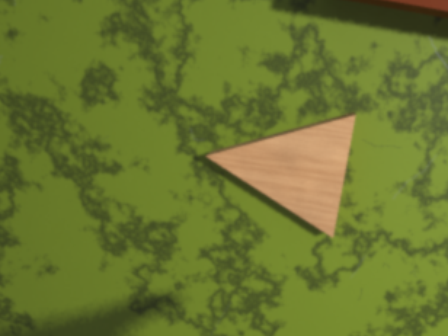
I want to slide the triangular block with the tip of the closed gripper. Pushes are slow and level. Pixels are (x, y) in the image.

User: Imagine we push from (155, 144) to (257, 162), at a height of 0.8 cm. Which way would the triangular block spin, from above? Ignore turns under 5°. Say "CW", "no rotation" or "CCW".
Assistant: no rotation
